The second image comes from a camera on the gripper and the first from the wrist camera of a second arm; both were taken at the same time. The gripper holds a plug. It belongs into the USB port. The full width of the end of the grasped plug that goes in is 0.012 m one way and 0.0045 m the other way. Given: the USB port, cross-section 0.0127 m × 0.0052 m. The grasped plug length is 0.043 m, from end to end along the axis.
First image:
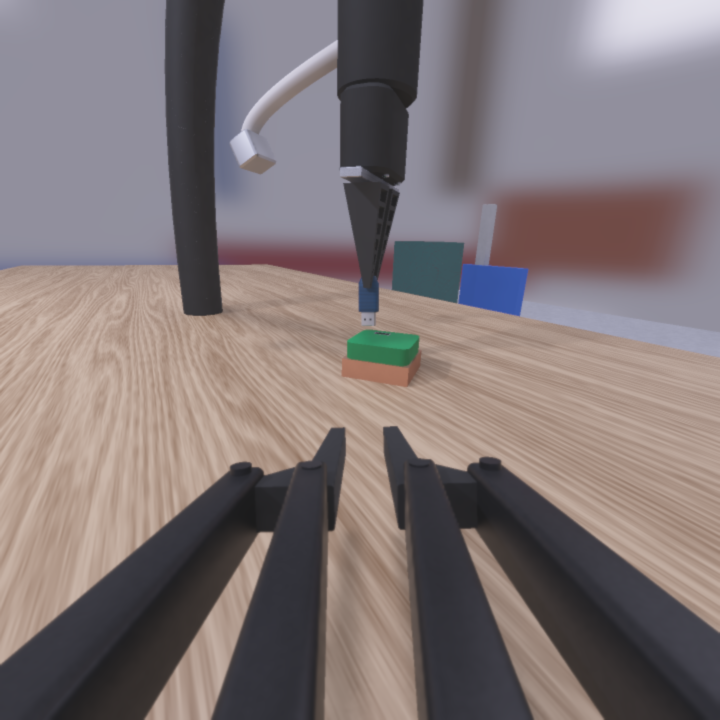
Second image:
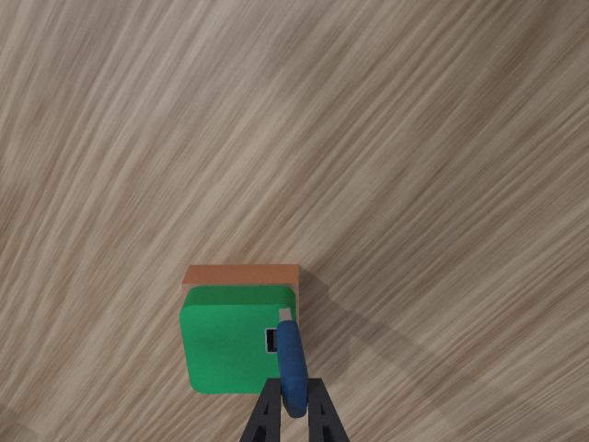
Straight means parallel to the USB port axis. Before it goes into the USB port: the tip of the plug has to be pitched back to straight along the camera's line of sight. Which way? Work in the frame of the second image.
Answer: Toward the lens
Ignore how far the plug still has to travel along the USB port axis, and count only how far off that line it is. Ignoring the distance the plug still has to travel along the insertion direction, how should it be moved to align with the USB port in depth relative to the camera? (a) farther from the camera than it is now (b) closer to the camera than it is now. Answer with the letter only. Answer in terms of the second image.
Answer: a
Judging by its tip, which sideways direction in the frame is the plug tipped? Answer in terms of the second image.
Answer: Left
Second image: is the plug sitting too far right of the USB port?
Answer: yes
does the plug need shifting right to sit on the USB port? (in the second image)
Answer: no
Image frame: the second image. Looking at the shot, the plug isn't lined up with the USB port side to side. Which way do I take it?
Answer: Left
